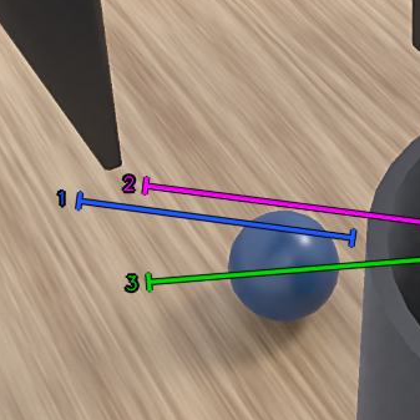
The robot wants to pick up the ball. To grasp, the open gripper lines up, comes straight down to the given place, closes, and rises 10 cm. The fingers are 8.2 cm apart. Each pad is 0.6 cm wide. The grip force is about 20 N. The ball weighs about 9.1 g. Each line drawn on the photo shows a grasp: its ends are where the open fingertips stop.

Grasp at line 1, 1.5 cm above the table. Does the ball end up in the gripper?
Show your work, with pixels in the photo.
Open fingertips: (79, 200) and (352, 237)
Way in: clear.
The fingers overlap it by 1.0 cm from their tips.
They only catch its edge, so the first finger pushes it aside.
Answer: No
